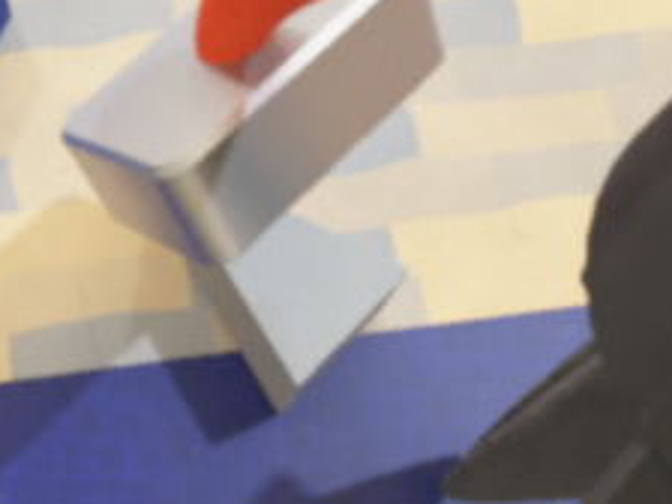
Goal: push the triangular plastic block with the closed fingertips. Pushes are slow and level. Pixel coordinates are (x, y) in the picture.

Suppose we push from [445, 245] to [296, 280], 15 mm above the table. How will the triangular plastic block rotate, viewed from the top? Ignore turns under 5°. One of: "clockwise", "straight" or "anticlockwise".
clockwise
